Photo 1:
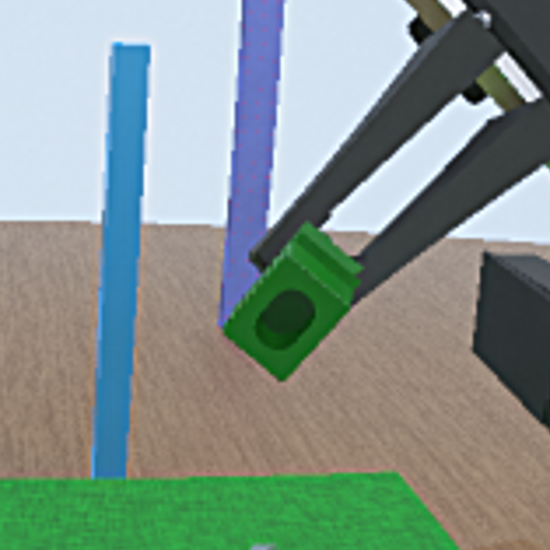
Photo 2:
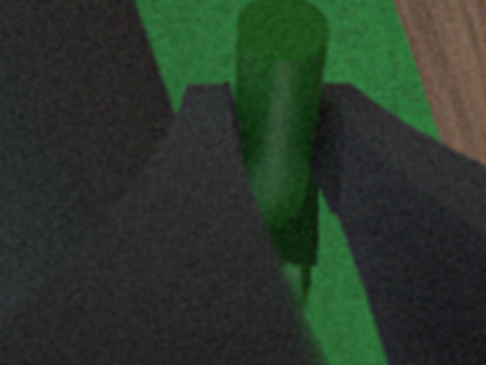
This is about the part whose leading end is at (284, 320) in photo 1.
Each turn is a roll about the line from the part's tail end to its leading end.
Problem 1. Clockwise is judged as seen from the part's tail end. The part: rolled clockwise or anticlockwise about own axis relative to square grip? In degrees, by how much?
clockwise, 9°
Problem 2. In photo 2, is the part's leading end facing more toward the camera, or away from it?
away
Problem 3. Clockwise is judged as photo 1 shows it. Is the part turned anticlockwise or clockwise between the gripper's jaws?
anticlockwise
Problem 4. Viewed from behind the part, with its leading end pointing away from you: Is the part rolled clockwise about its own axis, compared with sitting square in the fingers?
yes
